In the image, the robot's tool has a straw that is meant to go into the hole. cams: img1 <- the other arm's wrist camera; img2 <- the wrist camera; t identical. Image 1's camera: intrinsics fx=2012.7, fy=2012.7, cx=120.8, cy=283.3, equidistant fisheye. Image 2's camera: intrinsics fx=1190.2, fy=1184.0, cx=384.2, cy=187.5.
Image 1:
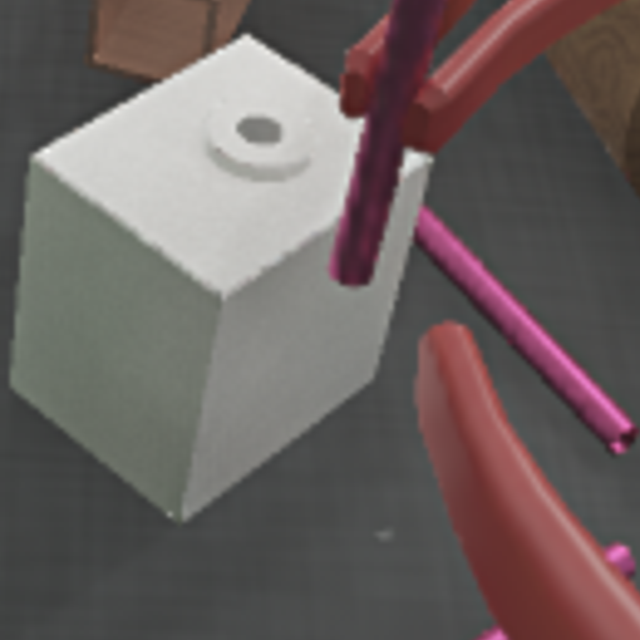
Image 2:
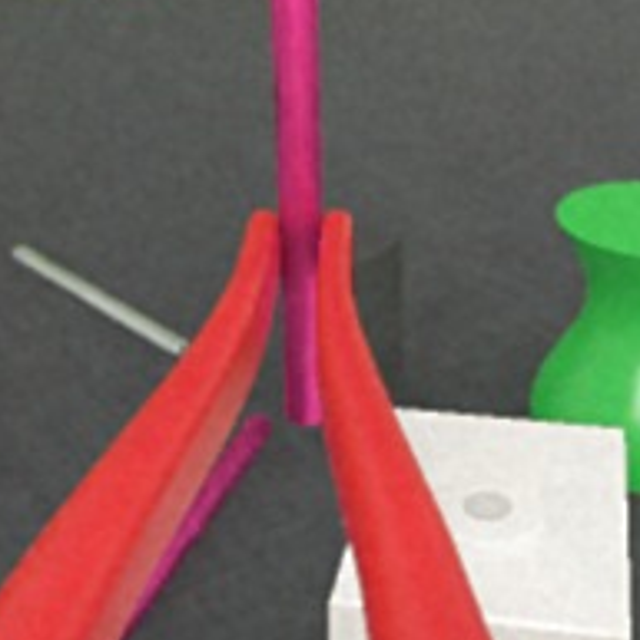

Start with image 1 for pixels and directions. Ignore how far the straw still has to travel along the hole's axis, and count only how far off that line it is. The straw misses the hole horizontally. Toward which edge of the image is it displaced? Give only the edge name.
right
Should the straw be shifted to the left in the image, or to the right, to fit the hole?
It should be shifted to the left.
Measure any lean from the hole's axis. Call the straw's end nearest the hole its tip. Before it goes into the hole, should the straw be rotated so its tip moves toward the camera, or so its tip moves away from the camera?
It should be rotated so its tip moves away from the camera.
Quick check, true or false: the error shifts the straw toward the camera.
True
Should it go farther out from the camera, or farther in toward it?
Farther out from the camera, 23.8 mm.
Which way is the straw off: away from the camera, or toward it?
toward
